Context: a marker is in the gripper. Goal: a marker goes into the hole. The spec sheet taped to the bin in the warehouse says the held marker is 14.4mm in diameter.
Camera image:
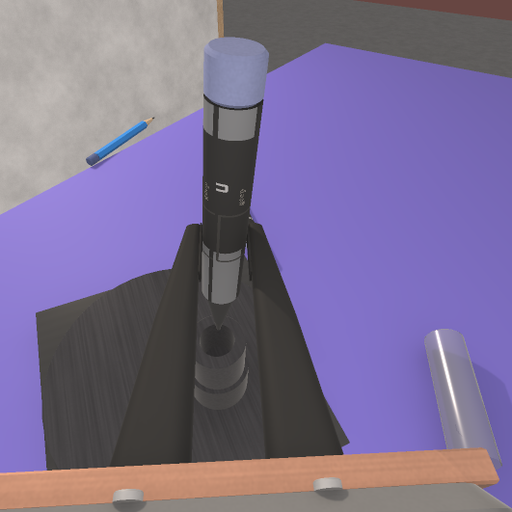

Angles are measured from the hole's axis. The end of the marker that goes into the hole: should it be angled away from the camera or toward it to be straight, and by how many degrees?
Away from the camera, 3°
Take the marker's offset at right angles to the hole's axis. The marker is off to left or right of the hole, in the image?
Right
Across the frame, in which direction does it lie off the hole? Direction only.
right
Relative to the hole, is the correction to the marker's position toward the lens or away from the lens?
Toward the lens
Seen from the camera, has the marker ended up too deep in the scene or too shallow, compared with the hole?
Too deep
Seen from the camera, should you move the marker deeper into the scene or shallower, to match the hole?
Shallower
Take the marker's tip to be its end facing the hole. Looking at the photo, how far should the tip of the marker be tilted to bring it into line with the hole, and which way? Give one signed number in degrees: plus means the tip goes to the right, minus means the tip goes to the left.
3°
